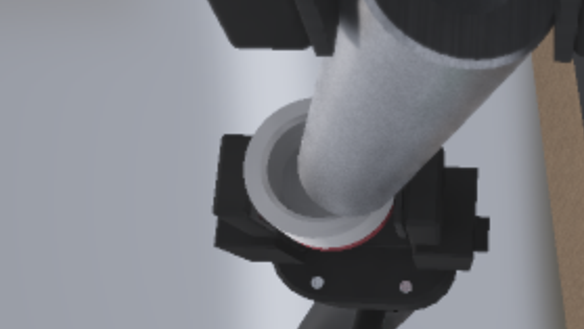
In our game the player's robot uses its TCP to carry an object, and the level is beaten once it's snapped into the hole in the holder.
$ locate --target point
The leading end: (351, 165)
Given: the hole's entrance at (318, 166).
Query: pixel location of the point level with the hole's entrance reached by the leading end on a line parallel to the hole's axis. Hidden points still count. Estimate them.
(353, 168)
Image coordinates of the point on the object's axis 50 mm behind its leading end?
(387, 100)
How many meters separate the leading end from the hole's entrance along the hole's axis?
0.0033 m
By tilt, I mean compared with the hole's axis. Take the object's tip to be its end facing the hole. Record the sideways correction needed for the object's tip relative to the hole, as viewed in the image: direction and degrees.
Right, 15°
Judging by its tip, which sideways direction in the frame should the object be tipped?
Right
